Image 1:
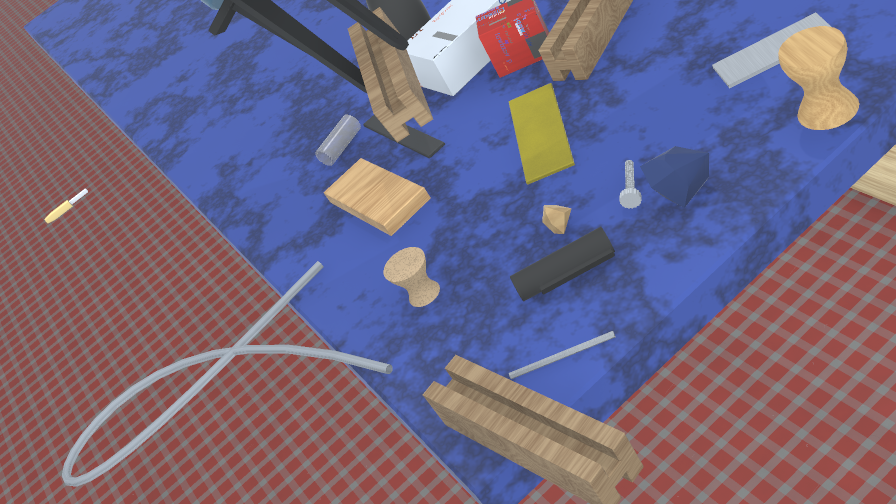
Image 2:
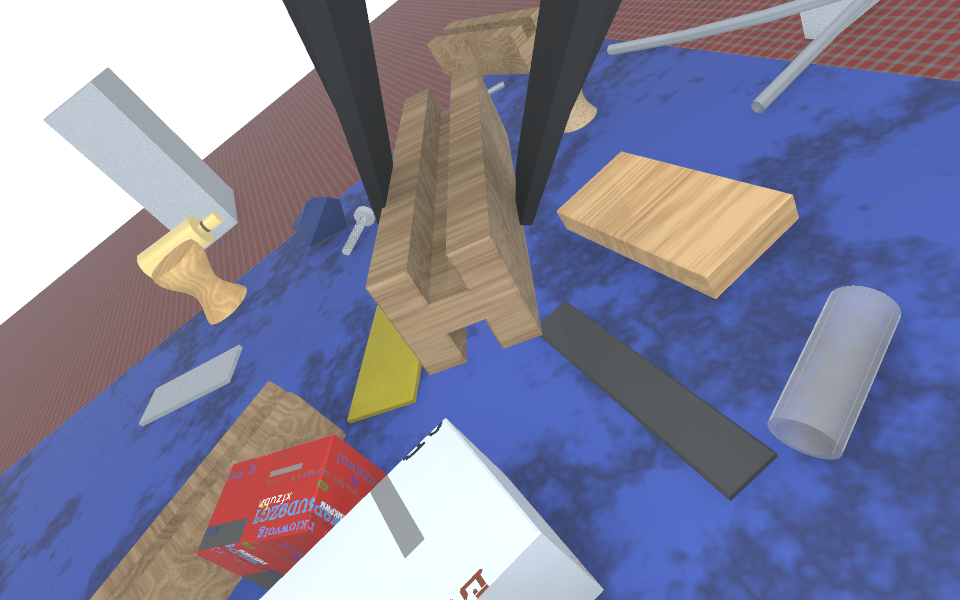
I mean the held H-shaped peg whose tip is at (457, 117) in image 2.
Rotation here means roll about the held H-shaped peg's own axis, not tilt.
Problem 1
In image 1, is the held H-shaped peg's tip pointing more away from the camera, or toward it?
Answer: toward
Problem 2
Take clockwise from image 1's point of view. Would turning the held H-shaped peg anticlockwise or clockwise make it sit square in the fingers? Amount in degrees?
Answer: 26° anticlockwise
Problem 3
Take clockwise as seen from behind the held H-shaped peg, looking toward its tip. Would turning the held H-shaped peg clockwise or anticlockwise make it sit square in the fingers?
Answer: clockwise
